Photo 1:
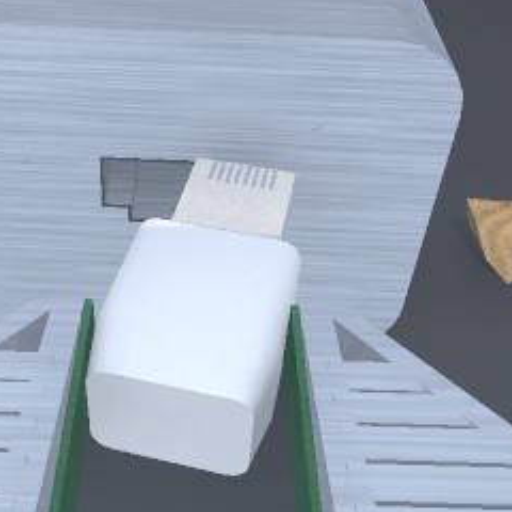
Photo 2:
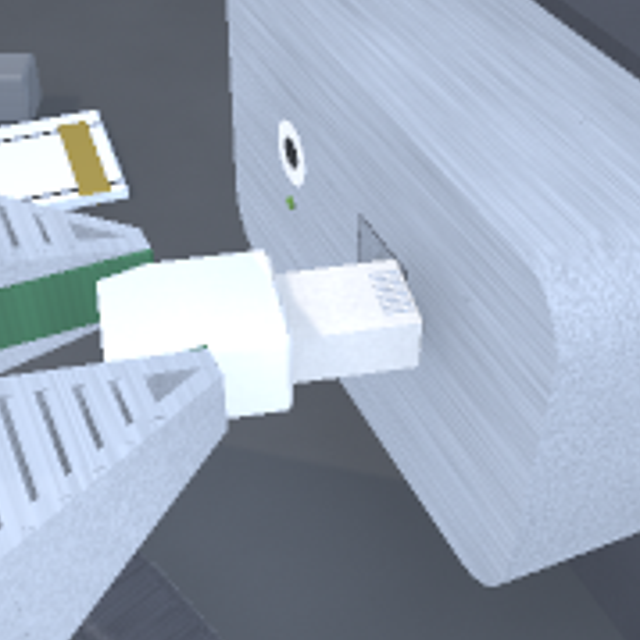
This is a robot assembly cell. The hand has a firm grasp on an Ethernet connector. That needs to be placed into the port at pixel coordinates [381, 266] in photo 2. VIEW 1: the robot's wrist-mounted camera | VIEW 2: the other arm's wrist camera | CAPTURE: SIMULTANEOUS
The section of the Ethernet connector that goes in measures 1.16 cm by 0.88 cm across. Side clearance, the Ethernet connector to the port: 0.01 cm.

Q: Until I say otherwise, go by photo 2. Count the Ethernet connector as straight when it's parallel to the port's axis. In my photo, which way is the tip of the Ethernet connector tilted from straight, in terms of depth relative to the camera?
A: Toward the camera
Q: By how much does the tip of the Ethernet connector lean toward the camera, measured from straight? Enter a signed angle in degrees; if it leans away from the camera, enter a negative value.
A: 9°
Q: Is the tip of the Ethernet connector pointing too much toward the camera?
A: Yes
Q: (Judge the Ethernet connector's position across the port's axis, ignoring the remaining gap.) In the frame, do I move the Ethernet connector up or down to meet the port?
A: up
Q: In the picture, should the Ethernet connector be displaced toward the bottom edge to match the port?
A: No
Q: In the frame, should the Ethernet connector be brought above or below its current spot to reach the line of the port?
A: Above
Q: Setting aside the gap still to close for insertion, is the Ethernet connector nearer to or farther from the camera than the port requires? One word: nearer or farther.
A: nearer
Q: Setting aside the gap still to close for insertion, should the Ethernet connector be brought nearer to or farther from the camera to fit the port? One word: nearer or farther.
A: farther
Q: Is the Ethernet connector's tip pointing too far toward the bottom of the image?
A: Yes
